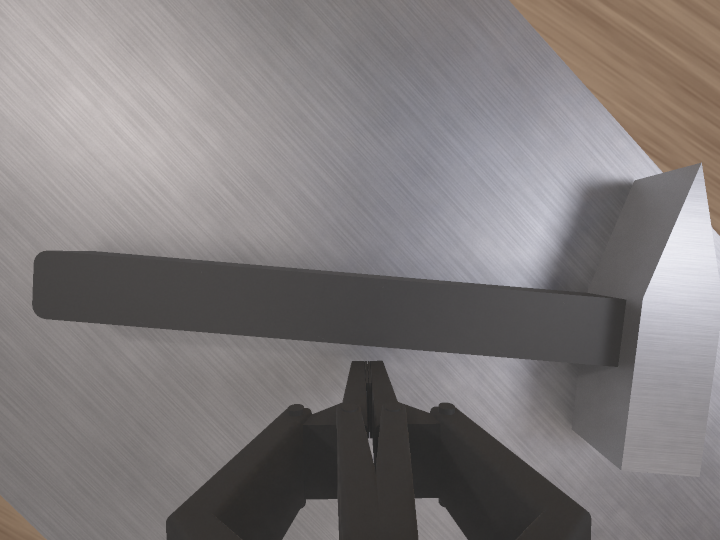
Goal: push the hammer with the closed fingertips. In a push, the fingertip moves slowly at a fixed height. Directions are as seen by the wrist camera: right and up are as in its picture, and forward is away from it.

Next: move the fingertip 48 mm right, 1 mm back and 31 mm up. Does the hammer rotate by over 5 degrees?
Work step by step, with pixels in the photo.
The push goes from (367, 384) to (478, 312).
In the photo, it goes mostly right.
The center of mass is at (605, 337). Projected to the push's height, it's at (611, 339).
The push's line passes above the center of mass.
Pushing right, above the center of mass, turns it clockwise.
Answer: Yes
